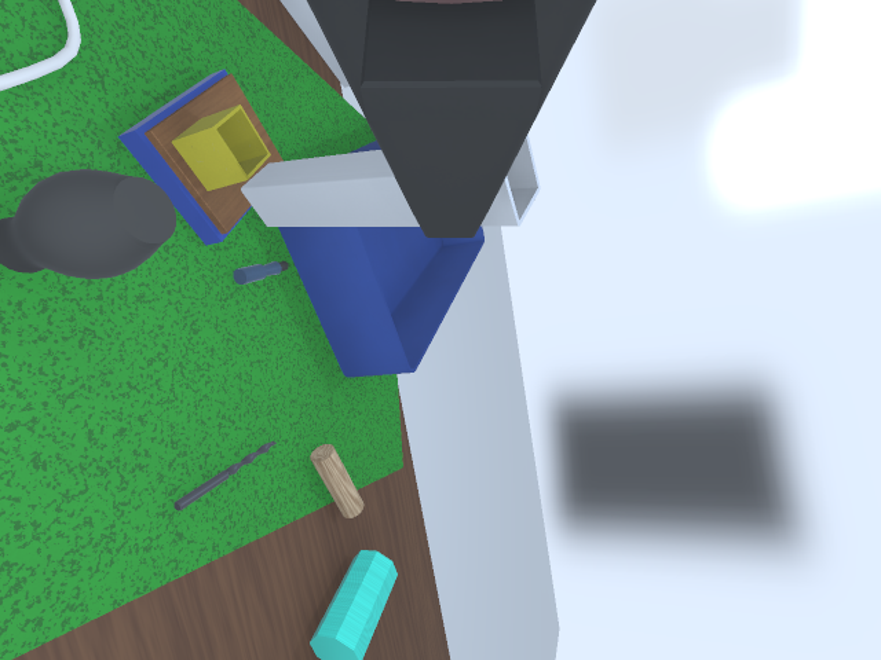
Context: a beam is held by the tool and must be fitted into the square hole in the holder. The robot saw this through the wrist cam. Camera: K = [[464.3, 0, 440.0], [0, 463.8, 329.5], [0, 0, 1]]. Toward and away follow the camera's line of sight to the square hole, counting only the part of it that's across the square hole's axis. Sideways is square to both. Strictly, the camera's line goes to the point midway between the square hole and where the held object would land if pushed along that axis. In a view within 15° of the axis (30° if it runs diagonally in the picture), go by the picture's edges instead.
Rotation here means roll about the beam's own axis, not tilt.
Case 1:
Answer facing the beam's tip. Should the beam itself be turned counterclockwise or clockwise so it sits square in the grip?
clockwise

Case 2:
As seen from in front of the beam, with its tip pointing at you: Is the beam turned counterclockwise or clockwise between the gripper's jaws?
counterclockwise

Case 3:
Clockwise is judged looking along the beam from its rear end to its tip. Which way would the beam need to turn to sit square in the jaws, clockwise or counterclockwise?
counterclockwise

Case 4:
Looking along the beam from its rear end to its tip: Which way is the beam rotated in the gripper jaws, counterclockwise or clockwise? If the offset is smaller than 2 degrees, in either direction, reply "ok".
clockwise
